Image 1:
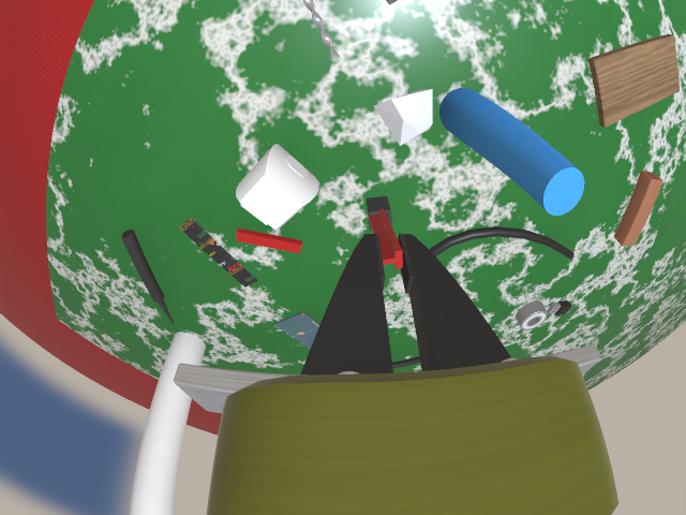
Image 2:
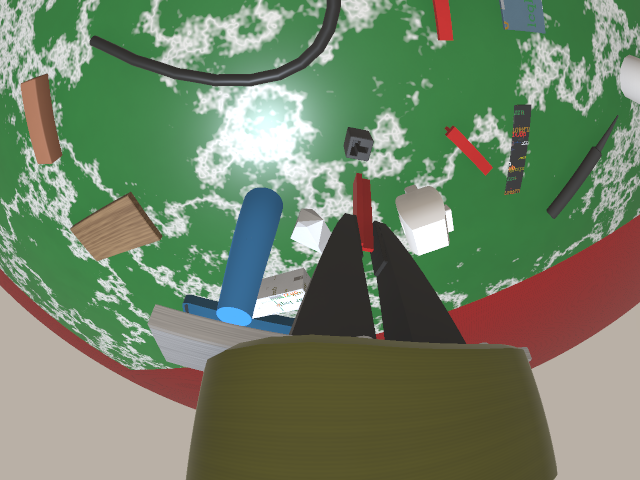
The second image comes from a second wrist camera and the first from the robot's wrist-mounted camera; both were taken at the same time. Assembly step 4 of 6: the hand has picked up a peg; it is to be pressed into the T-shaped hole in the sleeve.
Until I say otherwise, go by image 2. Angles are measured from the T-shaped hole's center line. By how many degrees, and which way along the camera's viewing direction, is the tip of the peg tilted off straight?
8° toward the camera
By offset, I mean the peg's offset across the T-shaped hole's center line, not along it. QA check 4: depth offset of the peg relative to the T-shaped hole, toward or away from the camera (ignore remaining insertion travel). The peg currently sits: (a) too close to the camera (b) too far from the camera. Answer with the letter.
b
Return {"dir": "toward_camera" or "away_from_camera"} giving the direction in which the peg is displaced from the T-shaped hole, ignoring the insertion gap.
{"dir": "away_from_camera"}
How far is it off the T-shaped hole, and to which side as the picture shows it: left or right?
3.6 mm to the left
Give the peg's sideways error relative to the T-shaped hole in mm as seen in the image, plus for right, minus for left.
-3.6 mm
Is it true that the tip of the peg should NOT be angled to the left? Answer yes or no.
no
